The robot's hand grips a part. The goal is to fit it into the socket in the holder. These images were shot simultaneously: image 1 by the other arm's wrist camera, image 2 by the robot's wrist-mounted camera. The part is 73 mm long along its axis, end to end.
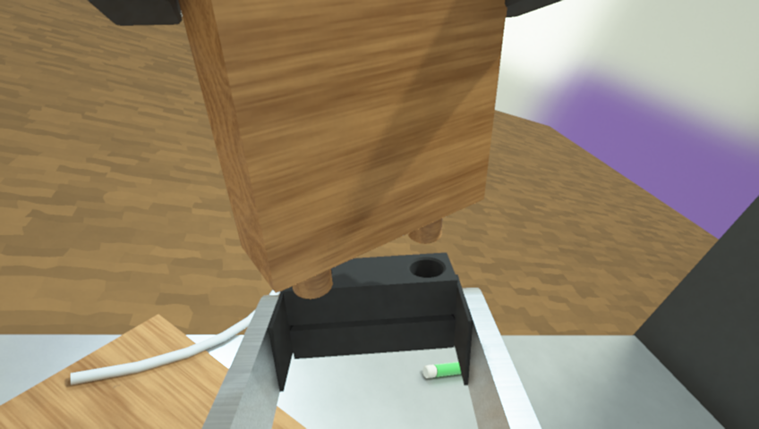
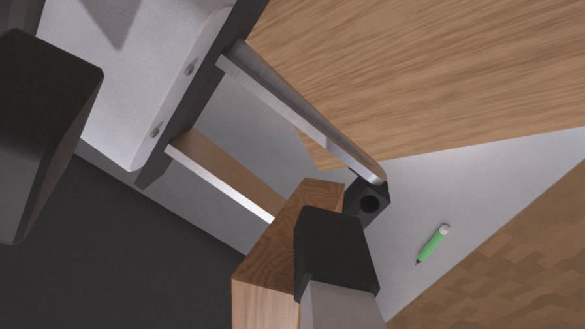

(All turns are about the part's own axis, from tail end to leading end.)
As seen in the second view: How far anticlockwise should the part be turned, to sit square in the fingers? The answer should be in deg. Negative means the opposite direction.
-15.3
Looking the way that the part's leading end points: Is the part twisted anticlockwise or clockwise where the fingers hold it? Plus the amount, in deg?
15.3° anticlockwise
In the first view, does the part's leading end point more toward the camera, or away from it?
Away
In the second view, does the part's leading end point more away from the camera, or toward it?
Away
